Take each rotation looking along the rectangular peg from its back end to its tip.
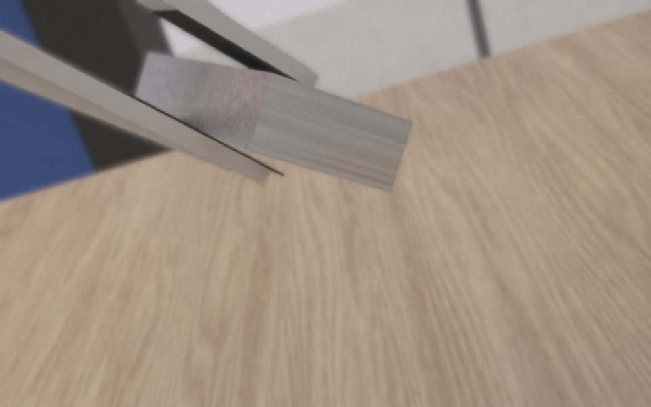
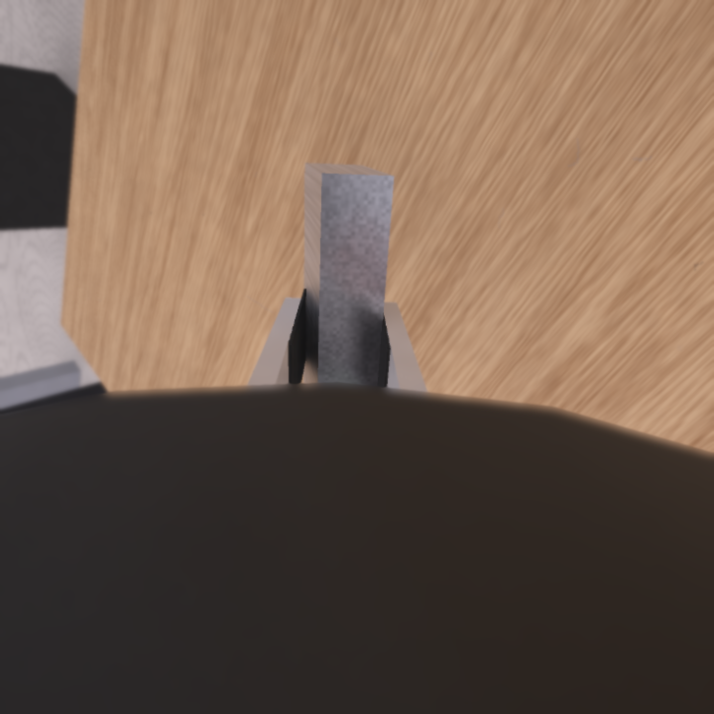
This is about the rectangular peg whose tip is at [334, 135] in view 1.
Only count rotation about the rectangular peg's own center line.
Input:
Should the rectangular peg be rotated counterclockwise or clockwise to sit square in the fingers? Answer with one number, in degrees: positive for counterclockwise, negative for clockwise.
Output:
11
